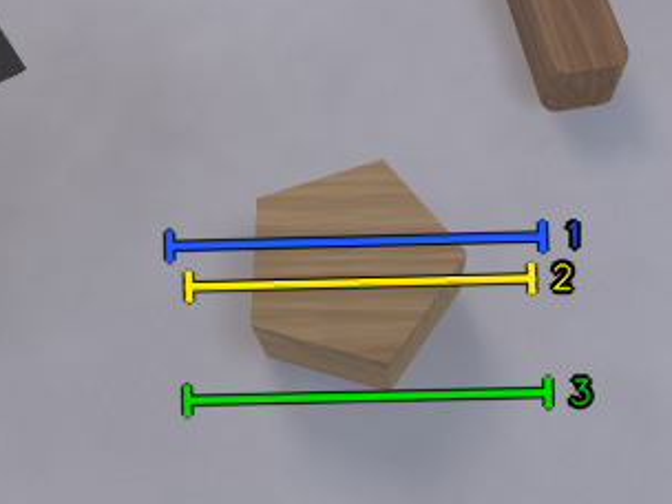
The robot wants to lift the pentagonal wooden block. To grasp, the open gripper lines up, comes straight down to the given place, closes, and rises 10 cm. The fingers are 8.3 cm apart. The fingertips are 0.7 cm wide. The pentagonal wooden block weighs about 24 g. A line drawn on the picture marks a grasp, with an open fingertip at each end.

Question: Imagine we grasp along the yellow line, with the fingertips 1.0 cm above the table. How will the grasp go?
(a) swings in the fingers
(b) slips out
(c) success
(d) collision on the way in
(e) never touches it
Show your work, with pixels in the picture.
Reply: Open fingertips: (188, 286) and (531, 278)
Way in: clear.
The fingers overlap it by 1.4 cm from their tips.
Width at the pads: 4.7 cm
Once gripped, the pads press on it head-on.
Weight: about 24 g
Center of mass: (351, 276), 0.4 cm horizontally from the middle of where it's gripped
The pads can hold that.
Answer: c
